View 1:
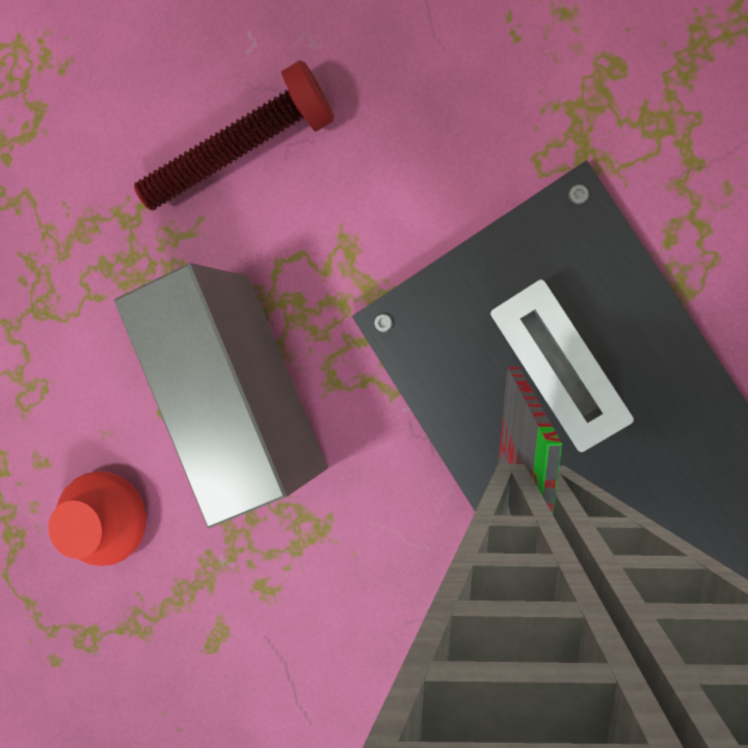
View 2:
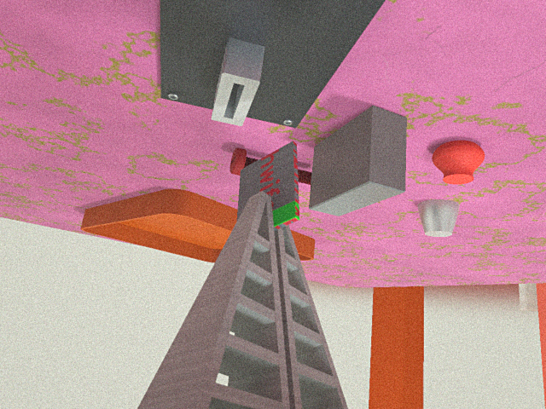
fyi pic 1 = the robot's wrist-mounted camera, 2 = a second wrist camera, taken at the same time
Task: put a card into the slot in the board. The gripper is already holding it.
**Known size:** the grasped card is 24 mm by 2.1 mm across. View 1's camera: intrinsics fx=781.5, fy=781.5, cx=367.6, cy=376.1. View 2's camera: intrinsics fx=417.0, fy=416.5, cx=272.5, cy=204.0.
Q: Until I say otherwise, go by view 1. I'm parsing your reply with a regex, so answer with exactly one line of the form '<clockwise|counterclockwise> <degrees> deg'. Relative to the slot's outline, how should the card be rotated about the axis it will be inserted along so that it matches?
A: counterclockwise 35.8 deg
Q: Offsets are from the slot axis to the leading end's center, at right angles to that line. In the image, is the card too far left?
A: Yes
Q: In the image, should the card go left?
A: No
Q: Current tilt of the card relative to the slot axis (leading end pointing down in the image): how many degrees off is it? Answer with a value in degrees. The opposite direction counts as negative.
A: -17.9
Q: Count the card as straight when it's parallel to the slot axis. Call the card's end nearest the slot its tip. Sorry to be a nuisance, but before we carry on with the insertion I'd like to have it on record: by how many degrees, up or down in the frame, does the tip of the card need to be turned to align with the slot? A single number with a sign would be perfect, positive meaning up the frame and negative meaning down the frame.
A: -17.9°
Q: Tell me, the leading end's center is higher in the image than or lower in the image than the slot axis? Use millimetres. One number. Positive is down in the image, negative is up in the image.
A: 10.7
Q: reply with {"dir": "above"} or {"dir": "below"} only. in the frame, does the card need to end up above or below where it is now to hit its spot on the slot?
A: {"dir": "above"}
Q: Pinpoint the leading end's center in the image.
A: (507, 427)
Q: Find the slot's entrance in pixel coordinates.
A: (561, 365)
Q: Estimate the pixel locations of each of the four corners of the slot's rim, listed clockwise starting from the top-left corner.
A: (519, 318), (535, 308), (603, 413), (587, 423)
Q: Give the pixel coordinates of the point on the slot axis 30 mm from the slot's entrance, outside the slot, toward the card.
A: (570, 372)
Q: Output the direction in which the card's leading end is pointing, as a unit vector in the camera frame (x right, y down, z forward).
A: [-0.01, -0.35, 0.94]
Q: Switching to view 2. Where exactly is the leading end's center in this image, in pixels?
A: (267, 157)
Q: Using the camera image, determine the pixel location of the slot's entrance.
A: (233, 102)
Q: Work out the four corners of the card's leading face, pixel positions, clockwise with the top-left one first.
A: (240, 169), (293, 140), (296, 143), (244, 172)
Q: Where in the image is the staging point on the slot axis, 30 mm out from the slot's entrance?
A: (221, 178)
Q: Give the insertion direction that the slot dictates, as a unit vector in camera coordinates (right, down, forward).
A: [0.11, -0.95, 0.29]
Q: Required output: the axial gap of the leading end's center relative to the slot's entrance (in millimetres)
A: 20.1 mm
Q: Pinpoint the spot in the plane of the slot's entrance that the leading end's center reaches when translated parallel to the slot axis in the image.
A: (273, 107)
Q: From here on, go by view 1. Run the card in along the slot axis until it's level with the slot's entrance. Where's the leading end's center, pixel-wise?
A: (508, 416)
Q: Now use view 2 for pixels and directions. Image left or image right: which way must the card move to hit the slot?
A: Image left
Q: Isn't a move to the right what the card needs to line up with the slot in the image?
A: No
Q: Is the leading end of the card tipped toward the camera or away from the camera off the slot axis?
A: away
